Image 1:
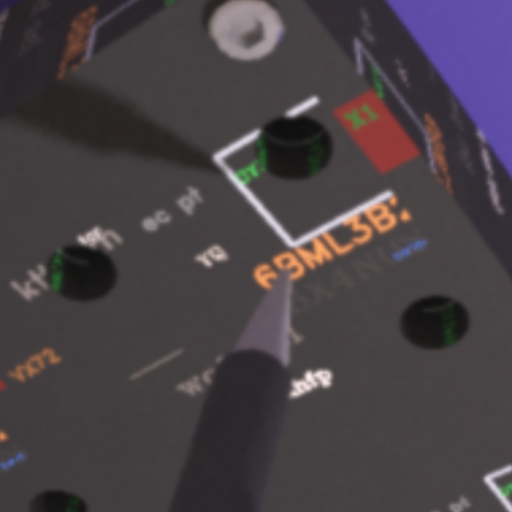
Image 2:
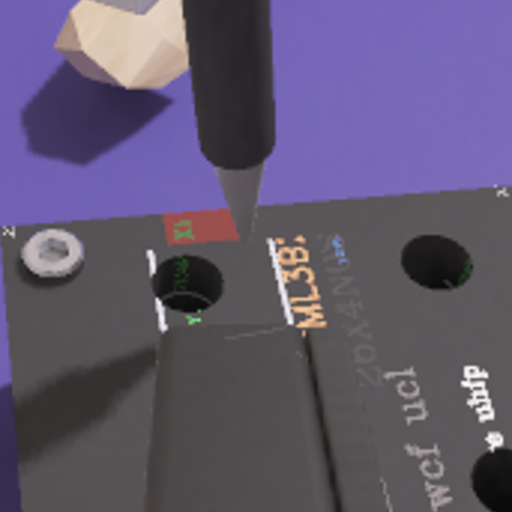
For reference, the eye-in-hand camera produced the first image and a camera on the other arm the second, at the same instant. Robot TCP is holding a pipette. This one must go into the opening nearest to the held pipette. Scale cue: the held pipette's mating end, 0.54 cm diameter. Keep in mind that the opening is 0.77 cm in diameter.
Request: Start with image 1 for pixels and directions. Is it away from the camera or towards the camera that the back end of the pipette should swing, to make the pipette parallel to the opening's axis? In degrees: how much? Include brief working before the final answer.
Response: If it were straight, the pipette would be seen about 38° from end-on
It's seen about 35° from end-on
Its back end leans 38 - 35 = 3° towards the camera, so its tip points away from the camera
So: 3 degrees away

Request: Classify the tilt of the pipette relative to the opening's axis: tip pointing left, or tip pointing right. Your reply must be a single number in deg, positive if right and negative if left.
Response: 10

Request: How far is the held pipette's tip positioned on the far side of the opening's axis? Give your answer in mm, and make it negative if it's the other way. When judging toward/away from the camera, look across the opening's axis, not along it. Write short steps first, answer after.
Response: Image 1: tip at [285, 272], opening at [293, 148]
Image 2: tip at [245, 238], opening at [187, 283]
Let g be the gap along the axis, d the offset away from image 1's camera, and s the offset to the right in image 1
s ≈ -1.1 mm
In image 1 it looks 11.6 mm out along the axis: 0.54 g + 0.84 d + 0.01 s = 11.6
In image 2 it looks 4.9 mm out along the axis: 0.61 g - 0.28 d + 0.74 s = 4.9
Solving: g = 12.1 mm, d = 6.0 mm
So: 6.0
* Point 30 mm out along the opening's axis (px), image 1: [299, 349]
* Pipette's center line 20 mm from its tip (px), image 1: [245, 407]
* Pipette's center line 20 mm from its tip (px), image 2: [235, 114]
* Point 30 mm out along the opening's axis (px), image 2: [205, 80]
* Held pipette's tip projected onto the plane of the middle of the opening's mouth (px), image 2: [235, 311]
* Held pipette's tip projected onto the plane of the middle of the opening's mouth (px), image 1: [284, 198]

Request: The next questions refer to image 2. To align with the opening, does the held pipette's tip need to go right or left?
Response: Left

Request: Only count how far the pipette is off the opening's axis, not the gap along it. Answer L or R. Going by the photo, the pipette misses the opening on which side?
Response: R

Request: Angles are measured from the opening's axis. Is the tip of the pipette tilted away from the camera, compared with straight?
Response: Yes

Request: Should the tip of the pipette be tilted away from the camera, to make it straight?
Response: No

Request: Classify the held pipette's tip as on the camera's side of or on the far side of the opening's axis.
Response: Camera's side
